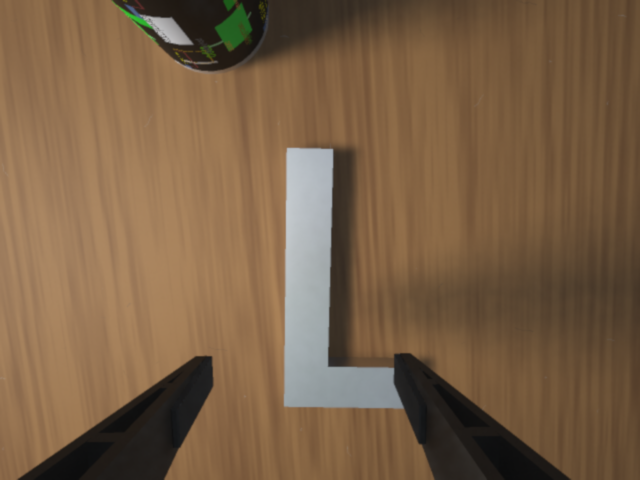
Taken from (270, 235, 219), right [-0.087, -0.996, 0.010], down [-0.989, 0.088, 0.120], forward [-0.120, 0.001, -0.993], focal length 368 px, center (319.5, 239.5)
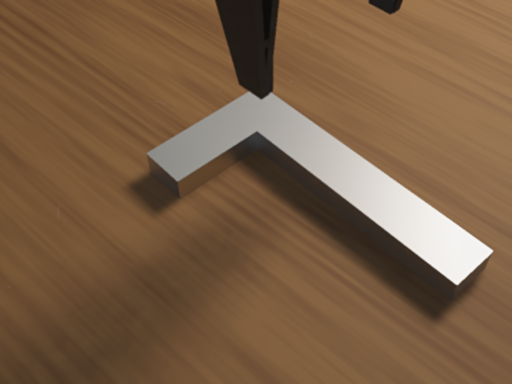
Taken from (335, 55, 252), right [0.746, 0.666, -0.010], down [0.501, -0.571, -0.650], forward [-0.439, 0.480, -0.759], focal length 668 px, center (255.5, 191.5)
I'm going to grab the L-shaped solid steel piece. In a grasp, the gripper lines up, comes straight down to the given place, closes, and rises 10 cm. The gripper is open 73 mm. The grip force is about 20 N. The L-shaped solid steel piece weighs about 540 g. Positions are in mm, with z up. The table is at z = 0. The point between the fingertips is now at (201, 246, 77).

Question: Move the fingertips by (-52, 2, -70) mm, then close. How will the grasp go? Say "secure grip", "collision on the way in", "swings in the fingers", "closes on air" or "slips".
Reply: collision on the way in

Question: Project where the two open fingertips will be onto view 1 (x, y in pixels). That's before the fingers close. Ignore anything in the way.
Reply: (253, 397) and (372, 395)

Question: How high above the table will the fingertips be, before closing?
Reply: 7 mm

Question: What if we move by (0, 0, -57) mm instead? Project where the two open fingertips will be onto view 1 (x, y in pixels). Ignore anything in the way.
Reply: (241, 322) and (372, 320)

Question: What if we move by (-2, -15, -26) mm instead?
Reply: (259, 345) and (412, 343)
